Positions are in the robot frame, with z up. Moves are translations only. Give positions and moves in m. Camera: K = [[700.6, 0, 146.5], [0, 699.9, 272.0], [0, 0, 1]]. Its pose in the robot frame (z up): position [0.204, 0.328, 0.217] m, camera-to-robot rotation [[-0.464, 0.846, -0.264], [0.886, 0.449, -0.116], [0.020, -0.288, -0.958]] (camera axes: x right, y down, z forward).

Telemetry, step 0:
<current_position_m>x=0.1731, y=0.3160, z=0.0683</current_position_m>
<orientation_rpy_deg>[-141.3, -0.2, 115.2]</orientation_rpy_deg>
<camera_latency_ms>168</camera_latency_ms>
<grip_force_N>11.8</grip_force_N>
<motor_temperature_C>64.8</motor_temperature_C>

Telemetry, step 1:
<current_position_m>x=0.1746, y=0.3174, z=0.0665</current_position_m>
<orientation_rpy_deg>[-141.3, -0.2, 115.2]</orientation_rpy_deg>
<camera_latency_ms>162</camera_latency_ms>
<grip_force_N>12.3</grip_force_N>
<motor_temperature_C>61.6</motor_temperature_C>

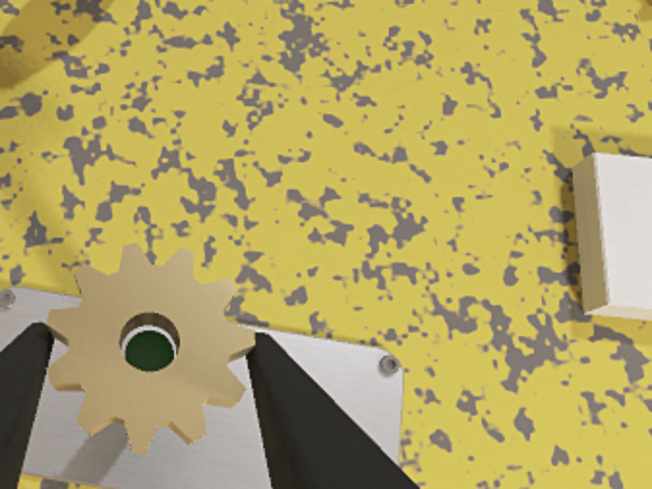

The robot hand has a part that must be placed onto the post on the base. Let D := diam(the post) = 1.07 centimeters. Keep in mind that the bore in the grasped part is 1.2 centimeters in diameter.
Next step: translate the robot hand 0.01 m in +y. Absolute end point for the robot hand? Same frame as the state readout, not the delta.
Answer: x=0.1746, y=0.3274, z=0.0665
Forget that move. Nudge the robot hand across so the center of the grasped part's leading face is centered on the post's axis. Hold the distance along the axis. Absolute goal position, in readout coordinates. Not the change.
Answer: x=0.1745, y=0.3176, z=0.0665
